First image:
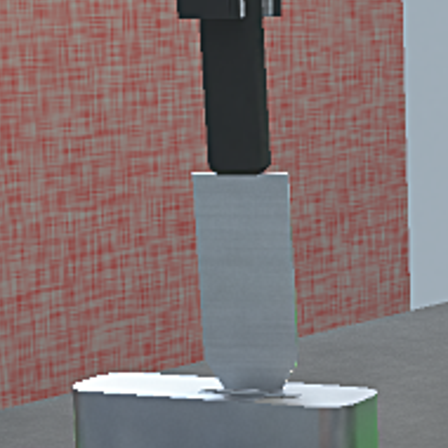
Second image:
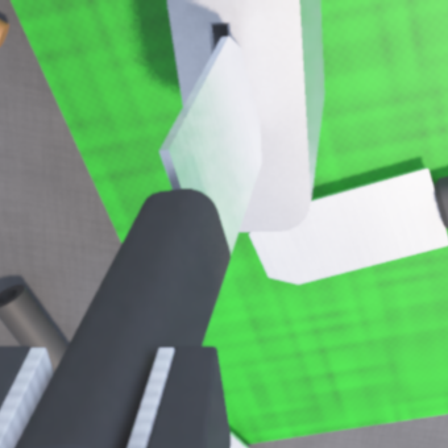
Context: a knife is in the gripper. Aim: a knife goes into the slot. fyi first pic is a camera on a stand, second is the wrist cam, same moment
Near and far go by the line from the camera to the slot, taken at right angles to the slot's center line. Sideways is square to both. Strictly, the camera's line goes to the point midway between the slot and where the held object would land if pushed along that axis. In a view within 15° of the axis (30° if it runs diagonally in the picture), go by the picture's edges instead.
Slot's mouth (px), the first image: (249, 393)
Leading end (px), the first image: (253, 389)
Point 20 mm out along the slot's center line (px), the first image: (246, 316)
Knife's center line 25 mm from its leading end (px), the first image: (247, 294)
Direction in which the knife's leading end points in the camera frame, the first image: [0.03, 0.98, 0.20]
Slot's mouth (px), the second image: (227, 94)
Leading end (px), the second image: (249, 87)
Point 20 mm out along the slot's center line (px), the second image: (212, 136)
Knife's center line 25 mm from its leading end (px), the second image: (226, 140)
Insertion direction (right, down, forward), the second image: [0.00, -0.65, 0.76]
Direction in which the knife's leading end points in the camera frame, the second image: [0.05, -0.65, 0.76]
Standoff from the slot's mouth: 0.2 mm
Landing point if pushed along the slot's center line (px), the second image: (249, 87)
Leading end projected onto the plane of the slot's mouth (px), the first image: (253, 389)
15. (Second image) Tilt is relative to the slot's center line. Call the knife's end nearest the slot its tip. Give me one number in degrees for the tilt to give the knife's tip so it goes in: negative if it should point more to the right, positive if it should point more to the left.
+2°
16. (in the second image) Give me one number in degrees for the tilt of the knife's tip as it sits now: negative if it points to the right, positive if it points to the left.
-2°
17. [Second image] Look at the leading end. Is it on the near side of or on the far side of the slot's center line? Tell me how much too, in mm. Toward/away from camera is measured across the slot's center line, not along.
3.2 mm to the near side
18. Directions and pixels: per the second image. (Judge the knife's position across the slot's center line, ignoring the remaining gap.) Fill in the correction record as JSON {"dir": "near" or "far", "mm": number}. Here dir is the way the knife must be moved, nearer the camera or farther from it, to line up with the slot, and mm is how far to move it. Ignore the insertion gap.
{"dir": "far", "mm": 3.2}
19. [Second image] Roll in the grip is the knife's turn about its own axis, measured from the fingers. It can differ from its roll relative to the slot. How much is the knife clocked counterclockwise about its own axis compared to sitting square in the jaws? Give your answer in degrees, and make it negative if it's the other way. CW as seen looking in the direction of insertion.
9
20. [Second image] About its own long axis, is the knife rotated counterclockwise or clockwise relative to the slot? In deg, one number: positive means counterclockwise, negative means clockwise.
9
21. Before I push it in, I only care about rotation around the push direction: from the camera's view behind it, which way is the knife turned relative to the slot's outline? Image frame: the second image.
Counterclockwise
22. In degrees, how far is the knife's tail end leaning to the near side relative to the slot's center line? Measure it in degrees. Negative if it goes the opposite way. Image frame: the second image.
-1
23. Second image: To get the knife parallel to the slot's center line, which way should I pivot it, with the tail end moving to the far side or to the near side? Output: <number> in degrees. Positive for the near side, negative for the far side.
1
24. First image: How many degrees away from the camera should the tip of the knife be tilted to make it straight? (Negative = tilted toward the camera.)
-2°
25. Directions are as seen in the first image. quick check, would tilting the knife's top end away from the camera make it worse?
no
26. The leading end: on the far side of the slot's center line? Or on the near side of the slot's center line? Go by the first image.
Far side
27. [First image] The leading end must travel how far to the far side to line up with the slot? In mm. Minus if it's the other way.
-4.7
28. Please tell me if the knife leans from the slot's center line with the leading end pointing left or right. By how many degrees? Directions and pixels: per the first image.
1° right
